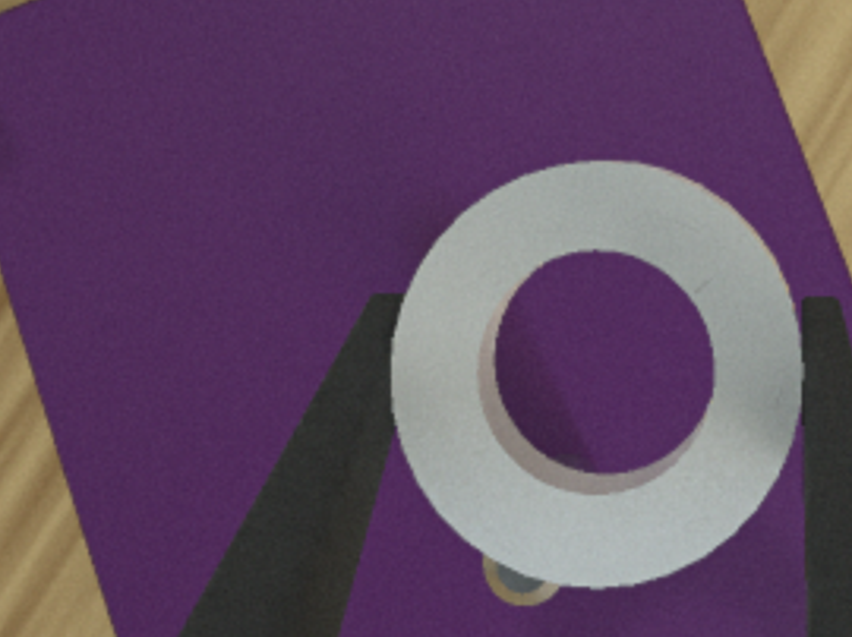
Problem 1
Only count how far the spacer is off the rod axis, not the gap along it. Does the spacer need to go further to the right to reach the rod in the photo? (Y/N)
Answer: N
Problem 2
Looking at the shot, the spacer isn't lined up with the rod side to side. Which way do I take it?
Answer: Left
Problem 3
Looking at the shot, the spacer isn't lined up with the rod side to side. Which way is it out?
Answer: Right
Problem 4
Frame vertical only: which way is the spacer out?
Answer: Toward the top
